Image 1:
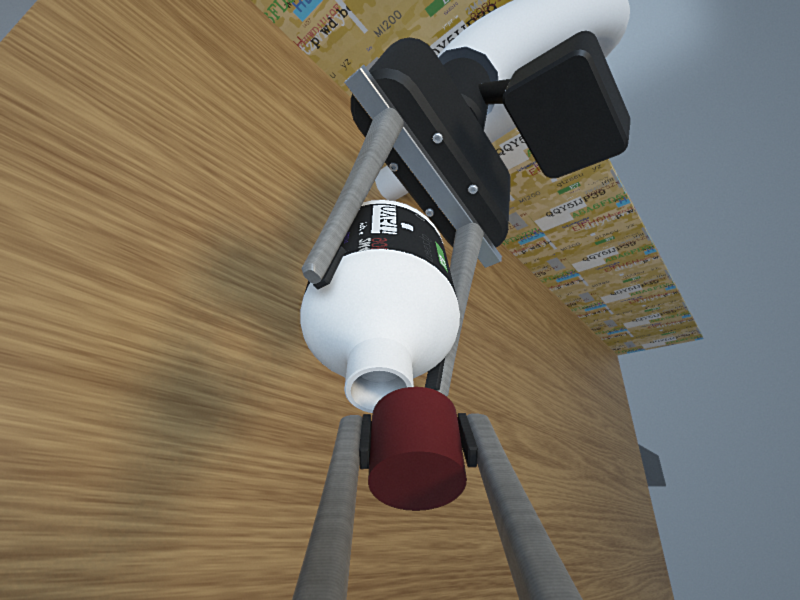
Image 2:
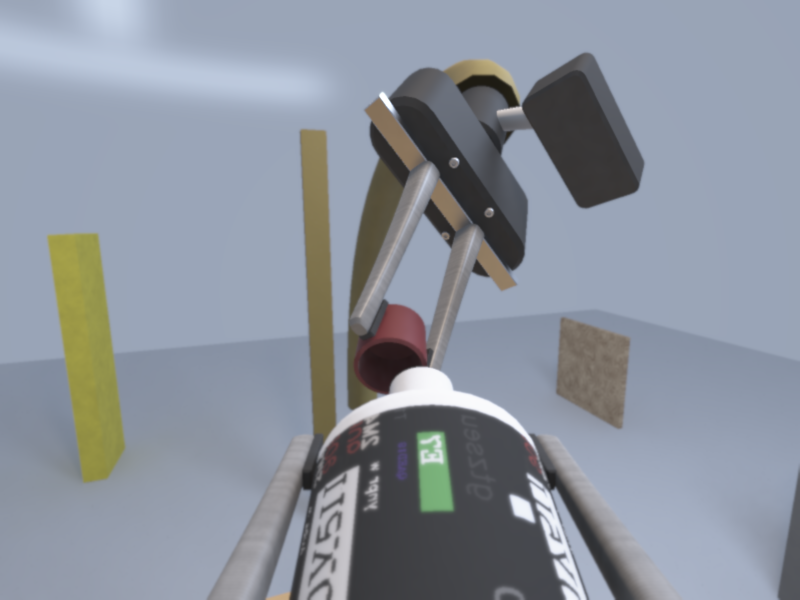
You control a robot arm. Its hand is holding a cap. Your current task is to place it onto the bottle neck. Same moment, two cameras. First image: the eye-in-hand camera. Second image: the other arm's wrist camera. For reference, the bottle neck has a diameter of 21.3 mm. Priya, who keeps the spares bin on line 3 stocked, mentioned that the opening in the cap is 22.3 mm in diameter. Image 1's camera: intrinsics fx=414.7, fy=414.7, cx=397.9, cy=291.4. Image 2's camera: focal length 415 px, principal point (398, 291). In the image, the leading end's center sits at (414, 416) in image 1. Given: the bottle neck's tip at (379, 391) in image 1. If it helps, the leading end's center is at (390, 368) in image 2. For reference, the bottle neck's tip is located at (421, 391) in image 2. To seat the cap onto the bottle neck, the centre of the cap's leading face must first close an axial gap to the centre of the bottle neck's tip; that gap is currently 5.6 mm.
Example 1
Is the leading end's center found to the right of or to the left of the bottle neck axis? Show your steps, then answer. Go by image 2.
Leading end at (390, 368), bottle neck at (421, 391)
Gap along the axis ≈ 5.6 mm
Pushed straight on, it lands at (390, 379)
Its miss has a component of 30.8 px left
Scale that way ≈ 2.97 px/mm
Offset = 30.8 / 2.97 = 10.4 mm
Answer: left
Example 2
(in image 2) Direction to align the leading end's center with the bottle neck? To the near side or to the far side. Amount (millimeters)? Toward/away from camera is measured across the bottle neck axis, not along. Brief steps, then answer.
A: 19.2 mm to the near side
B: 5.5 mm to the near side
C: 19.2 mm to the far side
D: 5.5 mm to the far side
Image 2: leading end at (390, 368), bottle neck at (421, 391)
Image 1: leading end at (414, 416), bottle neck at (379, 391)
Let g be the gap along the axis, d the offset away from image 2's camera, and s the offset to the right in image 2
s ≈ -10.4 mm
In image 2 it looks 8.2 mm out along the axis: 0.68 g - 0.73 d - 0.04 s = 8.2
In image 1 it looks 7.3 mm out along the axis: 0.73 g + 0.42 d - 0.53 s = 7.3
Solving: g = 5.6 mm, d = -5.5 mm
Answer: D
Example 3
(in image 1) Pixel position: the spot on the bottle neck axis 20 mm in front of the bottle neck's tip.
(378, 448)
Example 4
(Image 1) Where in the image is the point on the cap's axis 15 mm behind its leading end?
(416, 459)
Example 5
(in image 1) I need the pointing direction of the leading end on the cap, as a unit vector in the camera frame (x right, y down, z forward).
[0.00, -0.53, 0.85]
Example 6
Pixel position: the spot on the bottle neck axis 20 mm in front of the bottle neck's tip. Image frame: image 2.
(418, 354)
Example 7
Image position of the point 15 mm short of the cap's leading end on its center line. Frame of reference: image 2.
(392, 342)
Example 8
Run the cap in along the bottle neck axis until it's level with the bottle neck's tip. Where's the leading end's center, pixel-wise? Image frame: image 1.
(413, 402)
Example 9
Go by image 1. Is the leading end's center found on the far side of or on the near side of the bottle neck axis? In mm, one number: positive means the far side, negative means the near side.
5.3
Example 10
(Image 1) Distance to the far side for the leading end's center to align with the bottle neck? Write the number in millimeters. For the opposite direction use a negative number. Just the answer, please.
-5.3
